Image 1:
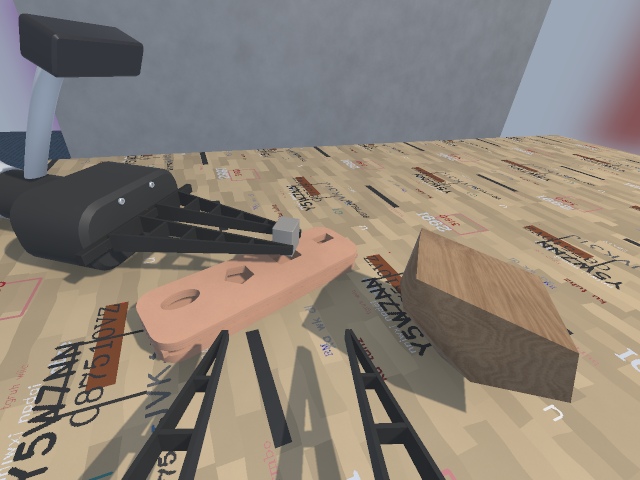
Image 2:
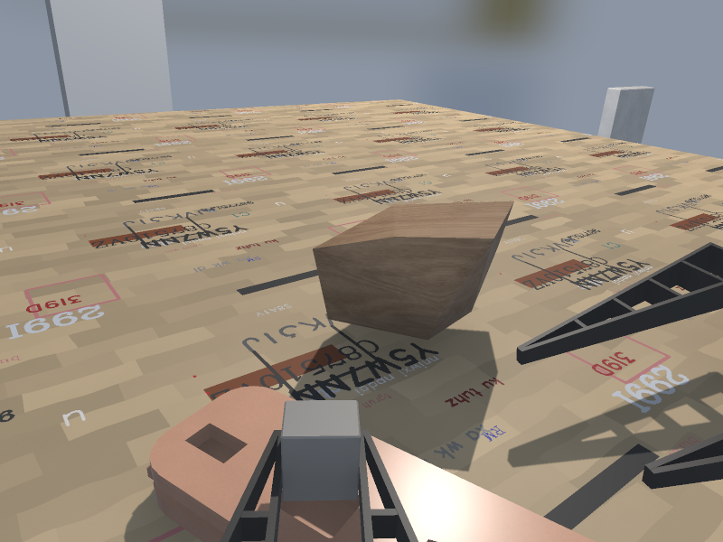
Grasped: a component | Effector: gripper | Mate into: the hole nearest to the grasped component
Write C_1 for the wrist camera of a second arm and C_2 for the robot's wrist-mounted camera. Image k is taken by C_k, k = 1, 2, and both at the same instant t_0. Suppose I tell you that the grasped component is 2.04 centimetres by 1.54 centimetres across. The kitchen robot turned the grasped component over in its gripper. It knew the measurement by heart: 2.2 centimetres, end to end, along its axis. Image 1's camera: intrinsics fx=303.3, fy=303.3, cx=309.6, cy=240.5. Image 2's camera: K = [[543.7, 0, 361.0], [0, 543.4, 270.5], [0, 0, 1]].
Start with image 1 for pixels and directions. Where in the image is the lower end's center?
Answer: (286, 248)

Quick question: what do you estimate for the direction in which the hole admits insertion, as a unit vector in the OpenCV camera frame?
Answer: [-0.05, 0.84, 0.53]

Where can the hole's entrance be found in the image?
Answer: (284, 254)

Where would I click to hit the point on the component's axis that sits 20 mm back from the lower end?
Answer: (286, 225)

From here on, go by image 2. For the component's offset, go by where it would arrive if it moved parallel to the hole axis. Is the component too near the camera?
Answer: No

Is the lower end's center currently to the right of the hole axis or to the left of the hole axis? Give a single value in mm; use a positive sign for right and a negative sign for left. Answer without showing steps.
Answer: 0.8

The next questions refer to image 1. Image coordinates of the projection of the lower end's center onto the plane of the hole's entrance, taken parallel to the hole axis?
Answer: (285, 255)

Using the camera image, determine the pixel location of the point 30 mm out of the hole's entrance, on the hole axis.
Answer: (285, 221)

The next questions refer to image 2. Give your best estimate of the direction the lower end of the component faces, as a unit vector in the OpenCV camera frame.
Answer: [-0.04, 0.91, 0.41]

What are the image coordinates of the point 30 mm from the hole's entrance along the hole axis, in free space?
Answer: (318, 416)

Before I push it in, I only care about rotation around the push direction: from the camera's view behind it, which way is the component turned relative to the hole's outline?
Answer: Counterclockwise

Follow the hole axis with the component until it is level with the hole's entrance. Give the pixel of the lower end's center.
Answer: (320, 497)

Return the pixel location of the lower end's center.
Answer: (320, 480)

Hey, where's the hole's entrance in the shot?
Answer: (317, 500)

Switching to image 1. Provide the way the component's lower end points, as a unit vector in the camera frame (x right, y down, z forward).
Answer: [-0.06, 0.85, 0.53]
